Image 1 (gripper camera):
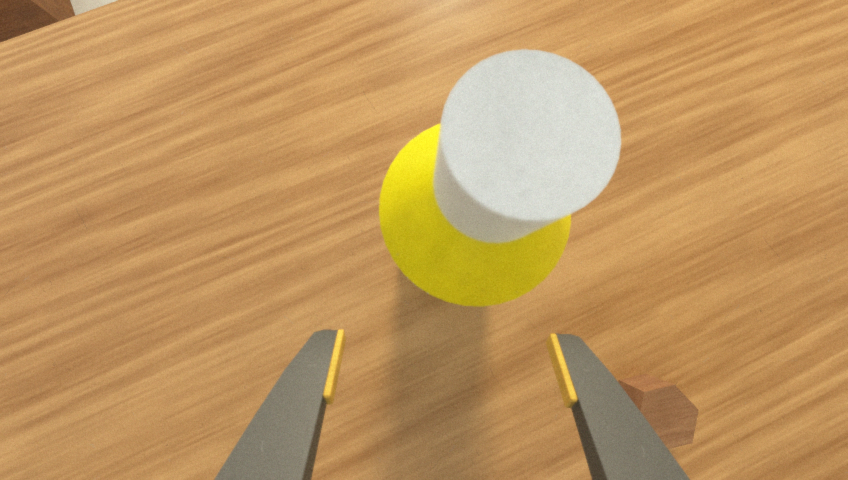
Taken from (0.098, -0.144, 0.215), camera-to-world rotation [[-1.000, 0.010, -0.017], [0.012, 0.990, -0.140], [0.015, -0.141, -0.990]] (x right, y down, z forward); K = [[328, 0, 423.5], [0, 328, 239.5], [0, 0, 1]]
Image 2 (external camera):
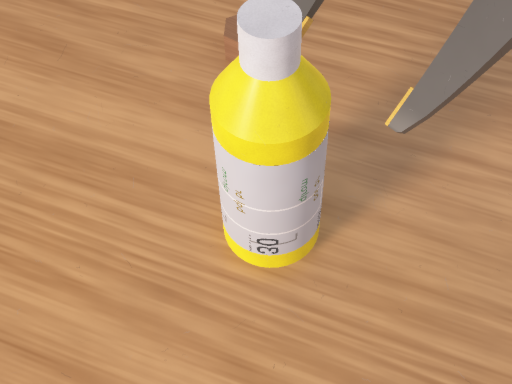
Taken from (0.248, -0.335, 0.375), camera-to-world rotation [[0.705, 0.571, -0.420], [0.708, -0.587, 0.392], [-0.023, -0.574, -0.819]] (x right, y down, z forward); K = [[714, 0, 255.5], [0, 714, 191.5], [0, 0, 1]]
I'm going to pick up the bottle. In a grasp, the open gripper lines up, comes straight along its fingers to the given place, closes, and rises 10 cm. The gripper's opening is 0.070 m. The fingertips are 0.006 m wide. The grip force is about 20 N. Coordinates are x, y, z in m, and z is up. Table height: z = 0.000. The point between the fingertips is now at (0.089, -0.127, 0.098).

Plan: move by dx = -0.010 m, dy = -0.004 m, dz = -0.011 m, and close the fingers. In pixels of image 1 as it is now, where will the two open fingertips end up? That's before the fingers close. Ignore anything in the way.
(378, 318) and (562, 321)

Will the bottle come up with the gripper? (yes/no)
no

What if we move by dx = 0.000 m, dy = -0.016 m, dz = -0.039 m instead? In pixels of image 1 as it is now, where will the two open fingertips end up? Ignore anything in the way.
(364, 287) and (513, 289)

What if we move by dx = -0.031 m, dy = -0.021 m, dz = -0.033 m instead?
(431, 273) and (584, 276)
